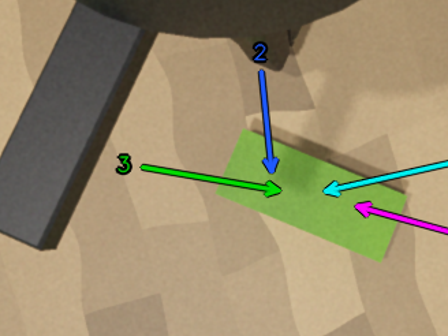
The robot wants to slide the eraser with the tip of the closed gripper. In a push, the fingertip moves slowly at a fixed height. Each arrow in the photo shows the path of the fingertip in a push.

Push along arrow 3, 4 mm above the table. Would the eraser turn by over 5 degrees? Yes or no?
No
